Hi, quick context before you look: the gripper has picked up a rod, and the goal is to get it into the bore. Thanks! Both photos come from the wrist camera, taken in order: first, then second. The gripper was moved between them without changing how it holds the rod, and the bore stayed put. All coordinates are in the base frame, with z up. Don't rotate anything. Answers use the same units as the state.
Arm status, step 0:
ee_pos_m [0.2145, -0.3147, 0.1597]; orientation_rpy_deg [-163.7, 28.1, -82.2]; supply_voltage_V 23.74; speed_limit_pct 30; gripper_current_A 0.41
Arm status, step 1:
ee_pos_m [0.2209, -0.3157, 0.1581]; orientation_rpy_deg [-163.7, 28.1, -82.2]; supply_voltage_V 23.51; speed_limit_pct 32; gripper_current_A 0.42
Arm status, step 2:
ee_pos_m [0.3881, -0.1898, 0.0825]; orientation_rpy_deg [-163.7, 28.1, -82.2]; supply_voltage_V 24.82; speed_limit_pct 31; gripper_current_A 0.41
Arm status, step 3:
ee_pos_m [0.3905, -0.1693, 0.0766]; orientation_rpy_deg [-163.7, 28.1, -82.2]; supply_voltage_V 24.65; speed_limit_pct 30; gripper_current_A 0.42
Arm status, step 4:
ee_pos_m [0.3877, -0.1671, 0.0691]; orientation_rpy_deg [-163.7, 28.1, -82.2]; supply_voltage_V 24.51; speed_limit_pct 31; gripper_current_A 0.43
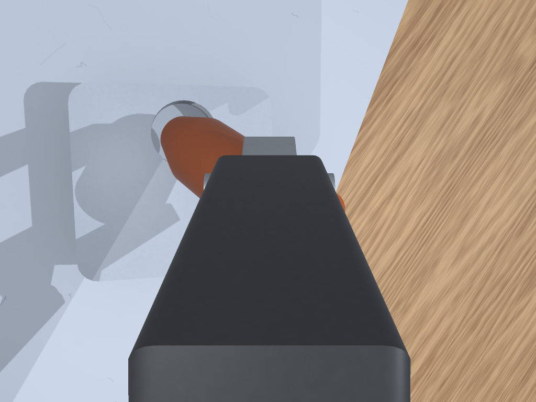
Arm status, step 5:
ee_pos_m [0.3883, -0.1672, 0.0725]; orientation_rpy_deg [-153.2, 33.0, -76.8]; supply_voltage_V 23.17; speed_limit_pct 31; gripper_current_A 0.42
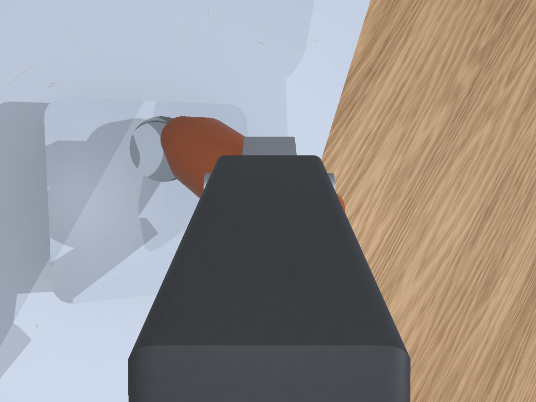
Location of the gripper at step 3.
[0.3905, -0.1693, 0.0766]

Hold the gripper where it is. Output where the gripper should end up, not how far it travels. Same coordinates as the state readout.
[0.3883, -0.1672, 0.0725]
